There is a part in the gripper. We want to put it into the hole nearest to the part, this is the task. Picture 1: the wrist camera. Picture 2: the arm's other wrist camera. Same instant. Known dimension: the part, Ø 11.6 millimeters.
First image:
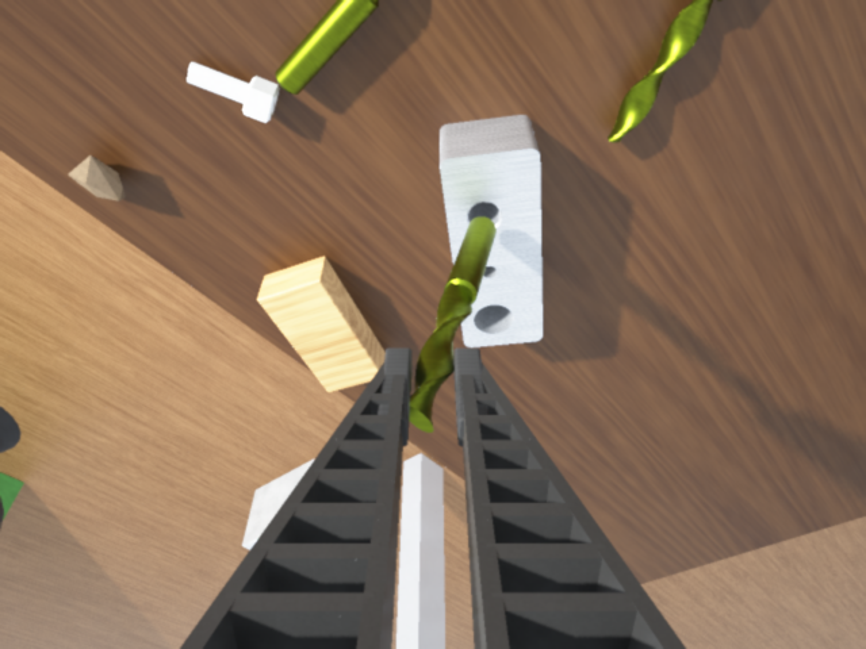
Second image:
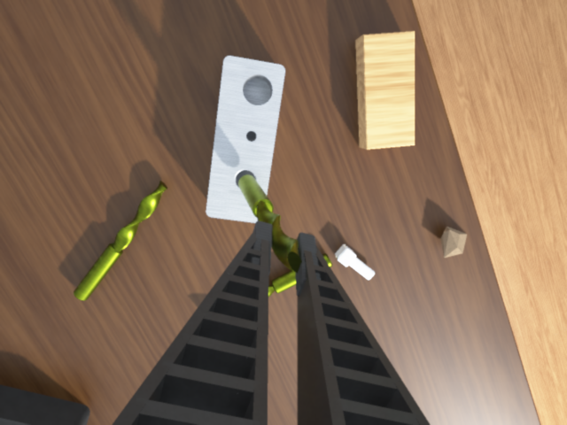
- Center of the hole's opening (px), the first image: (484, 217)
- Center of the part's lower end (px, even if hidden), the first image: (482, 228)
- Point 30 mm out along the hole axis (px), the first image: (489, 261)
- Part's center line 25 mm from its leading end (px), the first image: (471, 260)
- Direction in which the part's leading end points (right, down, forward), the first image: [0.22, -0.60, 0.77]
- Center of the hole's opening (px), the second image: (245, 180)
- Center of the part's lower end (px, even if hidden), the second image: (247, 183)
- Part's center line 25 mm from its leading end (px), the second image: (254, 195)
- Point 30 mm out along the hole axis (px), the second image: (244, 188)
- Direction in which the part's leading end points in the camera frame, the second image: [-0.26, -0.36, 0.89]
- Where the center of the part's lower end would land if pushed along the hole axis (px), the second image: (247, 181)
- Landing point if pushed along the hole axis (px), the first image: (481, 216)

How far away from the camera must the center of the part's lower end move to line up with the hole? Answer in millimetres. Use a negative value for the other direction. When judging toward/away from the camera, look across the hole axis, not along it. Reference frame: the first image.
0.3

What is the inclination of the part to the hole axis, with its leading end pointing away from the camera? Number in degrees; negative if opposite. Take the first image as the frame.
7

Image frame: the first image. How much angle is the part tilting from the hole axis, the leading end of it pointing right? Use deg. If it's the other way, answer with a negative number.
12

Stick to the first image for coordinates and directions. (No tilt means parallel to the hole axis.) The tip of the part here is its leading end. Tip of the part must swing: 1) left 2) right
1

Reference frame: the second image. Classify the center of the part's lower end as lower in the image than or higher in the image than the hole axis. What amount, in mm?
0.5 mm lower

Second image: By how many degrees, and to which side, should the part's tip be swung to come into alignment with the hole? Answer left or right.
11 degrees, right
